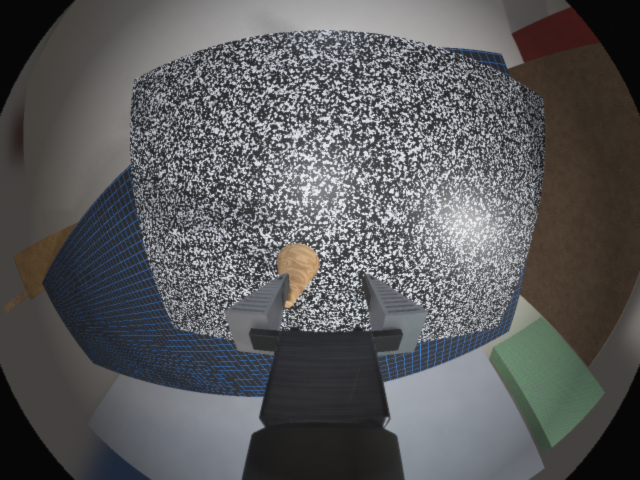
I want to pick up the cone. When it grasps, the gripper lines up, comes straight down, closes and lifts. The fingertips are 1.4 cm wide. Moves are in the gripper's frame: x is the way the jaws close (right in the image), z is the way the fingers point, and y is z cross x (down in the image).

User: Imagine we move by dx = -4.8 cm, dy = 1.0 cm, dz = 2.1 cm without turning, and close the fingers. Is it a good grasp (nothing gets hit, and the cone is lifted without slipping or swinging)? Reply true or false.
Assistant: false

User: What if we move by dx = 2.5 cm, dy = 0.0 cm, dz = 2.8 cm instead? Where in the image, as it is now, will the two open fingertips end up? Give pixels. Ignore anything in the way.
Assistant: (319, 265) and (383, 265)

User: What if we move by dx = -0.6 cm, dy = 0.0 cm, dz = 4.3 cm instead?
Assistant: (290, 258) and (351, 258)
